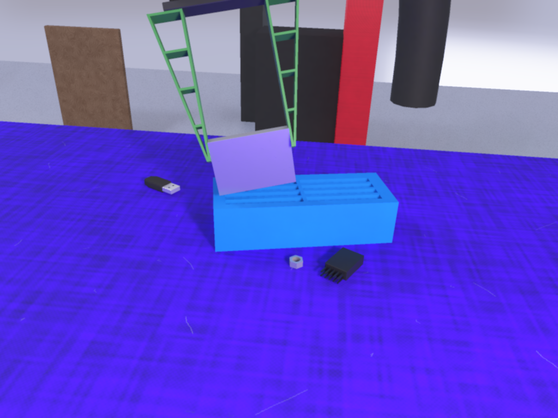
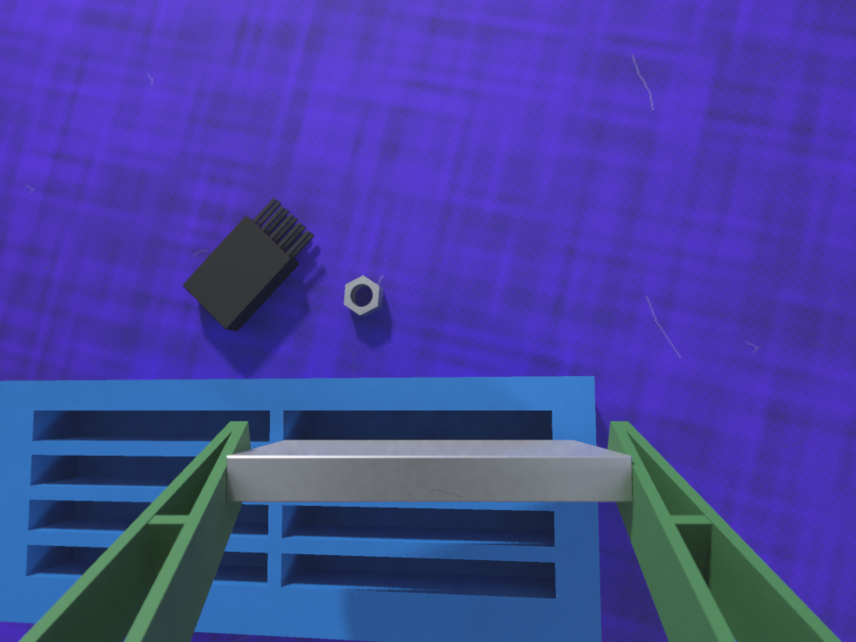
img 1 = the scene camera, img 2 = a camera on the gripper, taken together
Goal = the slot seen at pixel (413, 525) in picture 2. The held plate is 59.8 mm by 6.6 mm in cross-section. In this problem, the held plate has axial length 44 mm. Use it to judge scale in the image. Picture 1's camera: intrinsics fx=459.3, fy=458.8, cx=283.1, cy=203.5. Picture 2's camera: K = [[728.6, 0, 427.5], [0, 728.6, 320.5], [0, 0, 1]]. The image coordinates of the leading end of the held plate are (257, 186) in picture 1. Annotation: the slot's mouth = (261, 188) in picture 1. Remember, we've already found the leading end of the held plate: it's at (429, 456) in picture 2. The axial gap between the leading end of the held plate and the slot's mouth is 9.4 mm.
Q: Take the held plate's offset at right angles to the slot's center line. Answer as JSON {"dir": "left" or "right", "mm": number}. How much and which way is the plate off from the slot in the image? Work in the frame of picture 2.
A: {"dir": "right", "mm": 5}
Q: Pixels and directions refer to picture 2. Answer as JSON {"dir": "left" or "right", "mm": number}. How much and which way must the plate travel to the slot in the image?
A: {"dir": "left", "mm": 5}
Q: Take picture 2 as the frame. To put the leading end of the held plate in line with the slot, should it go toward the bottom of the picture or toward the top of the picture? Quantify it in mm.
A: 16 mm down
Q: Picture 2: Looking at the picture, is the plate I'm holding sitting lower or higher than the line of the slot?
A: higher
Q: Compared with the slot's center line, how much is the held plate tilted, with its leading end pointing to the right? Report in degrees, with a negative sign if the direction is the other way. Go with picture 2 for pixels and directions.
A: -10
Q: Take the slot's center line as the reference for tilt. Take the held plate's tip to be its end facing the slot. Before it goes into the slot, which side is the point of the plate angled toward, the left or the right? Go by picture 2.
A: It's angled toward the left.
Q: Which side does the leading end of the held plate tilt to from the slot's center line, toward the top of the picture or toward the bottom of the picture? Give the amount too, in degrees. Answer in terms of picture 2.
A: 1° down
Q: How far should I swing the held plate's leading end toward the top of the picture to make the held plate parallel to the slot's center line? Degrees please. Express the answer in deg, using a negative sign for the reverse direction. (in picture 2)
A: 1
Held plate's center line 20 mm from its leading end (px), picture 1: (253, 163)
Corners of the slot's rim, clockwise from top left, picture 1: (224, 187), (297, 185), (299, 189), (224, 191)
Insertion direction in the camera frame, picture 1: [-0.03, 0.88, 0.47]
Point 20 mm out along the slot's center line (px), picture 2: (394, 543)
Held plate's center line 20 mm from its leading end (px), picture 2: (429, 464)
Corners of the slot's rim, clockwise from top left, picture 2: (282, 505), (554, 511), (554, 546), (281, 538)
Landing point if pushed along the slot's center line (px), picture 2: (436, 452)
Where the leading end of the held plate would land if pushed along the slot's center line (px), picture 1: (257, 197)
